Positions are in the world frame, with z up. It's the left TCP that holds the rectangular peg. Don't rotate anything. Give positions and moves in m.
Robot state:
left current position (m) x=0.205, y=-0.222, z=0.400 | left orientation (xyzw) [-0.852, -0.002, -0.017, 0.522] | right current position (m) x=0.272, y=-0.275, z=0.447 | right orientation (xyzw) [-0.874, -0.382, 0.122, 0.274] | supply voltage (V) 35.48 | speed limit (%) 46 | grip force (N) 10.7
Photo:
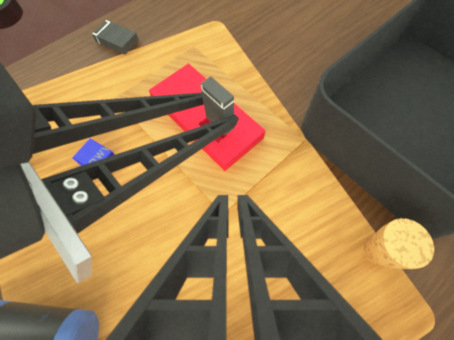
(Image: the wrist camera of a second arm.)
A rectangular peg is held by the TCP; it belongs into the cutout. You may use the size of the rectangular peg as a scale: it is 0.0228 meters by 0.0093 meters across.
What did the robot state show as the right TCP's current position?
x=0.272, y=-0.275, z=0.447
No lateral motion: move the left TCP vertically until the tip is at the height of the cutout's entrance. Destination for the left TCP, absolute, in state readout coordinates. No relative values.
x=0.205, y=-0.222, z=0.389
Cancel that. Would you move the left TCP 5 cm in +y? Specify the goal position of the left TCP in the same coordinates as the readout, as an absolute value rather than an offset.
x=0.205, y=-0.172, z=0.400
